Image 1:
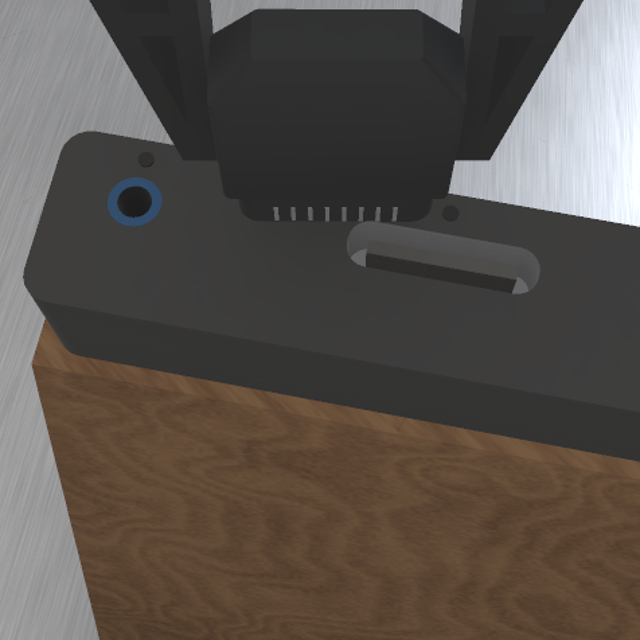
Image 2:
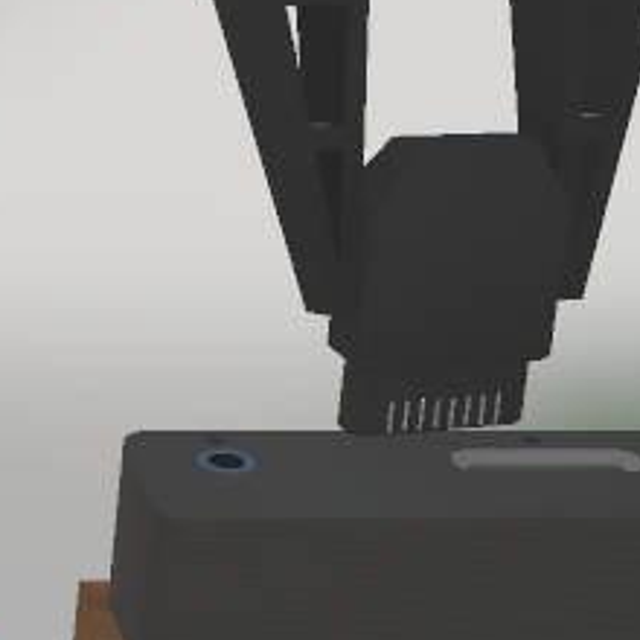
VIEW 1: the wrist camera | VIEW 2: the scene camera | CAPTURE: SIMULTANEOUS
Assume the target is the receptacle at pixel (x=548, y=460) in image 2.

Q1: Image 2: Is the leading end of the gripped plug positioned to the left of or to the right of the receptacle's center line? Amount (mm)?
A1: 14.2 mm left
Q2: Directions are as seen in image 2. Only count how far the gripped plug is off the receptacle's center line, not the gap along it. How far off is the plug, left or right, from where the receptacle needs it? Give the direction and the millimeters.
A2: 14.2 mm left
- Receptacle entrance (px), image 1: x=442, y=257
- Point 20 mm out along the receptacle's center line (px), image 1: x=458, y=181
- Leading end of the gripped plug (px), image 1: x=335, y=200
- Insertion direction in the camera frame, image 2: [-0.10, 0.95, 0.29]
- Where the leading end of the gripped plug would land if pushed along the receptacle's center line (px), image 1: x=335, y=213
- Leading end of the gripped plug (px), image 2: x=430, y=421
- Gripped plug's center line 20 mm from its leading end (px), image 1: x=336, y=113
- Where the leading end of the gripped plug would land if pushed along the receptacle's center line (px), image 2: x=426, y=449
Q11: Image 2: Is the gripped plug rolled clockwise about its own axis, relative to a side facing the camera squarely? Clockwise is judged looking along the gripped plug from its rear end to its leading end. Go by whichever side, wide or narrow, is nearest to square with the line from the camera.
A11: No
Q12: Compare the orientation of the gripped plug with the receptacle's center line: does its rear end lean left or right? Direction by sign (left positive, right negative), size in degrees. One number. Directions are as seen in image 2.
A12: 0
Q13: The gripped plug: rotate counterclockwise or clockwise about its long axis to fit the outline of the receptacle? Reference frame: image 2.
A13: Clockwise
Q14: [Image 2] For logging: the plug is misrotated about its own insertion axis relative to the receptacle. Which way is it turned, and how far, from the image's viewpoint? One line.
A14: counterclockwise 11 degrees
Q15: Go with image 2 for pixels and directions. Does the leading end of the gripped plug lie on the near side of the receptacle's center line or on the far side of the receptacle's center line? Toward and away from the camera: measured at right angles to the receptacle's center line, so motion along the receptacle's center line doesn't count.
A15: Near side
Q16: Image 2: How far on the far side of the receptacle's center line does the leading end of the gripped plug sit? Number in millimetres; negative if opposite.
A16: -2.0
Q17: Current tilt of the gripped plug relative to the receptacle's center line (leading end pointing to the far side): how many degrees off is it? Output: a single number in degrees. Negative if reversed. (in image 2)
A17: -1
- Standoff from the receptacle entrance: 3.5 mm
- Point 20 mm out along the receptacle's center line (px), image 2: x=571, y=300
